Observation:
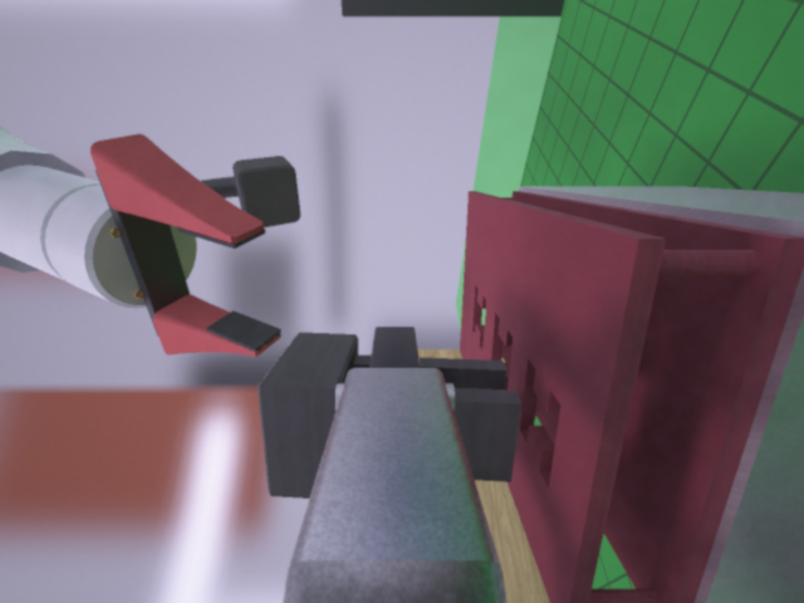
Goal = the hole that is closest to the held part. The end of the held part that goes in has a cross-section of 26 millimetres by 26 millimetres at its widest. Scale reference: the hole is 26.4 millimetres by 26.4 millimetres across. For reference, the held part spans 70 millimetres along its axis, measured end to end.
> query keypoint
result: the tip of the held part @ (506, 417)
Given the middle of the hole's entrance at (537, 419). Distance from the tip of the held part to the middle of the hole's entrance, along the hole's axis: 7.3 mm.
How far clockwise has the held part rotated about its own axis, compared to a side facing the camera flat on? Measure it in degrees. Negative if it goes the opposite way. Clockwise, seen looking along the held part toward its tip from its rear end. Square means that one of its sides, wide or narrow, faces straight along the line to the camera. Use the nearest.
34
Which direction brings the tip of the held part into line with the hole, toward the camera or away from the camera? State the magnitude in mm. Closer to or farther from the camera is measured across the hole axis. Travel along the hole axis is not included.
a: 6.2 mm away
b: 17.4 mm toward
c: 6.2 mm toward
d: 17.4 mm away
c
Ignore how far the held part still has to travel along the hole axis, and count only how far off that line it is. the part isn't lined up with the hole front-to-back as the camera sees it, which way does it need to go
forward, toward the camera
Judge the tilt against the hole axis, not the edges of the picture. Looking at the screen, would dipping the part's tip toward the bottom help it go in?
No
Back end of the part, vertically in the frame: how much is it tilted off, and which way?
3°, up
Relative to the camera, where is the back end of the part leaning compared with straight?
Away from the camera
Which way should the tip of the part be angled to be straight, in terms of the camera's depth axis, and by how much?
Away from the camera, 2°
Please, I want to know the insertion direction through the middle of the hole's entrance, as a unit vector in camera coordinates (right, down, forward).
[1.00, 0.00, 0.00]
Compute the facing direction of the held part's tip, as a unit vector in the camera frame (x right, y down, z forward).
[1.00, 0.03, -0.05]
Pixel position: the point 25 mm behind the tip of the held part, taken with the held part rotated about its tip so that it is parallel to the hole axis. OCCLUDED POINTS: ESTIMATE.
(425, 417)
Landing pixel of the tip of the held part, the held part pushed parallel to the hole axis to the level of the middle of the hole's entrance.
(530, 417)
